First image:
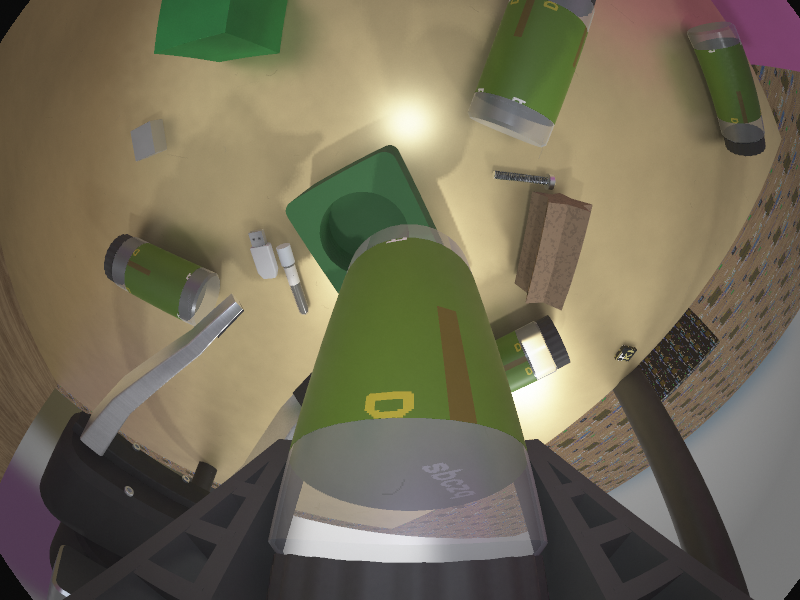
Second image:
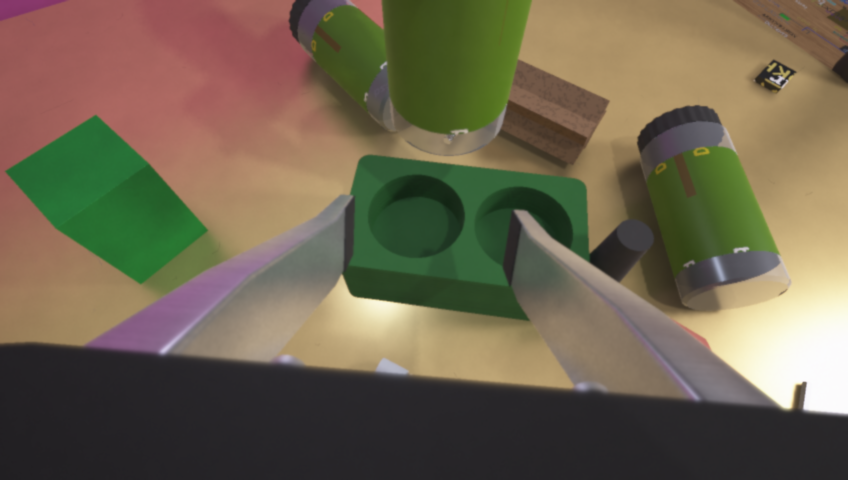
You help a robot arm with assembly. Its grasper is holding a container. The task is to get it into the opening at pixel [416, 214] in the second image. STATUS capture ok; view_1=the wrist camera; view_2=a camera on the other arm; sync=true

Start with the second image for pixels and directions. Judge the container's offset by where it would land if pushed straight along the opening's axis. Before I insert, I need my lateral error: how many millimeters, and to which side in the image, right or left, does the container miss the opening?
12 mm, right

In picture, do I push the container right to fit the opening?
No

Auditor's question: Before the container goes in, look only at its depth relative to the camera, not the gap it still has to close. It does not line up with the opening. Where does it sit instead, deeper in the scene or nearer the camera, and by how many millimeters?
Deeper in the scene, 21 mm

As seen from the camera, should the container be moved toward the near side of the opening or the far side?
near

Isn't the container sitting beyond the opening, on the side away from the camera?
Yes
